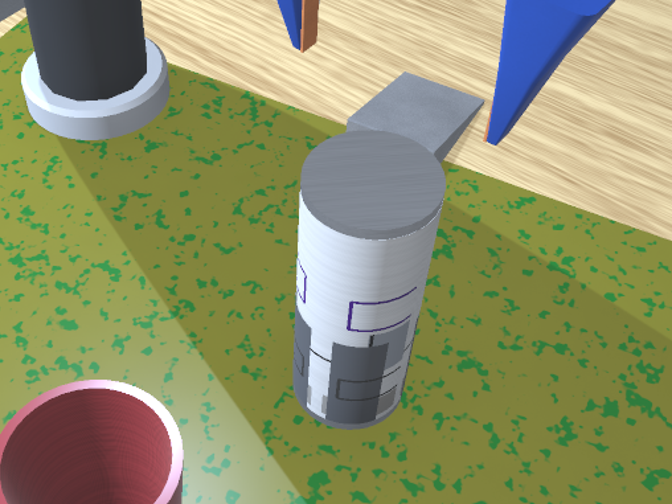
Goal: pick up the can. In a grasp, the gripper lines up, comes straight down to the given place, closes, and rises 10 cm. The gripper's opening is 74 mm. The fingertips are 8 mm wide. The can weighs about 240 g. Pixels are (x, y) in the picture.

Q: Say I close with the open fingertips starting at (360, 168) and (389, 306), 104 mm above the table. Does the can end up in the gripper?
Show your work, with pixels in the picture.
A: Way in: clear.
The fingers overlap it by 30 mm from their tips.
Width at the pads: 52 mm
Once gripped, the pads press on it head-on.
Weight: about 240 g
Center of mass: (358, 293), 3 mm horizontally from the middle of where it's gripped
The pads can hold that.
Answer: Yes
